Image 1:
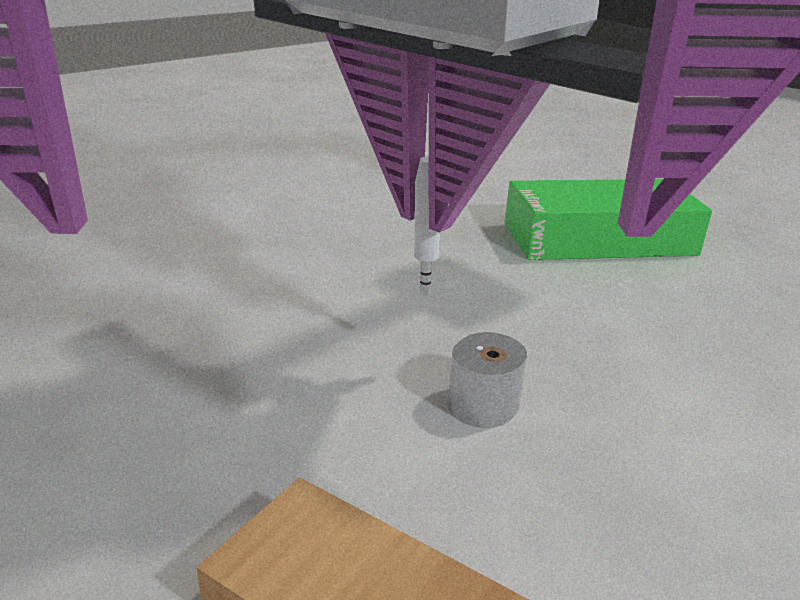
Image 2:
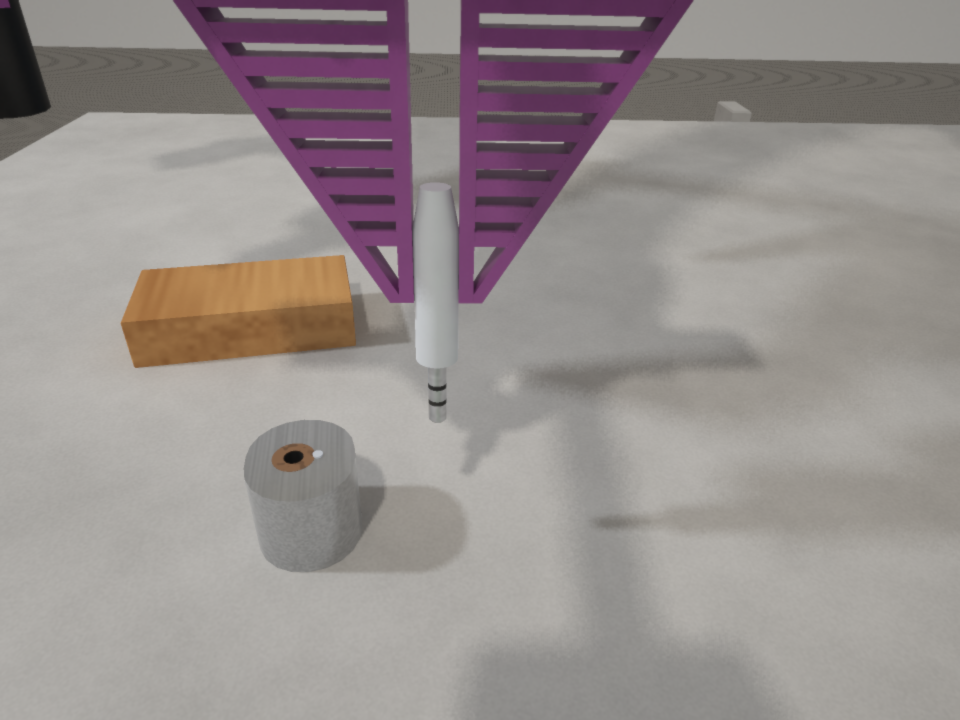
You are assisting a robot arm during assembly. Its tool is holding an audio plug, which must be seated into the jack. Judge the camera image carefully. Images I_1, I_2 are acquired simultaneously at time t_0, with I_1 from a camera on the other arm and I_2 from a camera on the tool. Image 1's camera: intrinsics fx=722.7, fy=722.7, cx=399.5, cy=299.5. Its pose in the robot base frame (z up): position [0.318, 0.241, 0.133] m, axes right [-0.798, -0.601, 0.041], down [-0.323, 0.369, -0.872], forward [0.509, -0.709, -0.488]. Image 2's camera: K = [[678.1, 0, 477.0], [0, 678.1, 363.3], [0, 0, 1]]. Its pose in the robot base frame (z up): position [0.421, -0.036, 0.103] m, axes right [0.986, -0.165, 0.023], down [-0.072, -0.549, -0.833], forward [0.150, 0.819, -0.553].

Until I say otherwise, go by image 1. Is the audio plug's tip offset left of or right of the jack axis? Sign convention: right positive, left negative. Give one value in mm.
-23
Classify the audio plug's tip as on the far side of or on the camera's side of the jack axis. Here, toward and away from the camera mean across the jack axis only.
Far side
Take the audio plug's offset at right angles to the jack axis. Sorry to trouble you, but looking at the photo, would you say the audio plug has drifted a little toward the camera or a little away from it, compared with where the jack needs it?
away
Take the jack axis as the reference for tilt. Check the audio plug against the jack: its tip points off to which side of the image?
Right
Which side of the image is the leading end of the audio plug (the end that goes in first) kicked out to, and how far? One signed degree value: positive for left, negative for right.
-2°
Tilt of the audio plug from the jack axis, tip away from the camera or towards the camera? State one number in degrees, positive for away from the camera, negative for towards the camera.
2
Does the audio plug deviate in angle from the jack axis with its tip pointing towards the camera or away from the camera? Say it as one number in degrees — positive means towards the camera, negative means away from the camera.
-2
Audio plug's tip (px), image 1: (425, 293)
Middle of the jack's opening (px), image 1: (493, 354)
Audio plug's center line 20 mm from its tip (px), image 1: (426, 238)
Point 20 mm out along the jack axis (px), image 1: (500, 297)
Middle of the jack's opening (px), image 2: (293, 457)
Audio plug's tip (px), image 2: (437, 419)
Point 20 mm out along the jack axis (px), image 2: (279, 375)
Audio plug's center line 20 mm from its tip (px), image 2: (436, 328)
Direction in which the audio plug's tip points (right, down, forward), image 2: [-0.02, 0.86, 0.51]
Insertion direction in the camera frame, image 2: [-0.02, 0.83, 0.55]
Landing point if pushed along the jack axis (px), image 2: (438, 455)
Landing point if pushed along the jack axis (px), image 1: (423, 318)
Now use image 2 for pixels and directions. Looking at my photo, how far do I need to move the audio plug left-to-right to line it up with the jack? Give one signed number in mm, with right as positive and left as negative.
-29 mm
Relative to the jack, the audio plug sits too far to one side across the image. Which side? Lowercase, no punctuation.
right
